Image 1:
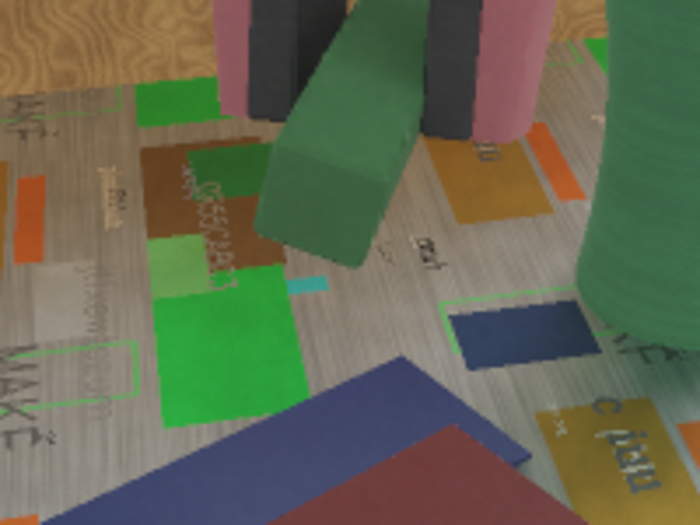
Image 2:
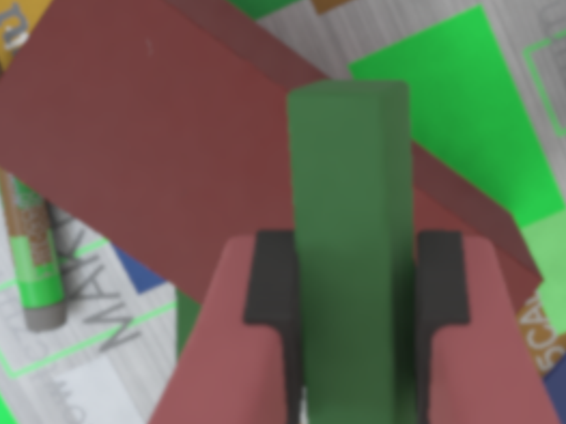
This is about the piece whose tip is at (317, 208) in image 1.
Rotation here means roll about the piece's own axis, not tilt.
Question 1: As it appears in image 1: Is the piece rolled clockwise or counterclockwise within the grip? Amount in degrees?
17° clockwise

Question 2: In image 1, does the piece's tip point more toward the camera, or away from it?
Toward

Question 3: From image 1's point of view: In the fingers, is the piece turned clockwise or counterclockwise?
Clockwise

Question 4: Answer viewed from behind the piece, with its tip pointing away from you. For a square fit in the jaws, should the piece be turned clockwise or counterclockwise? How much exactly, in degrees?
17° clockwise
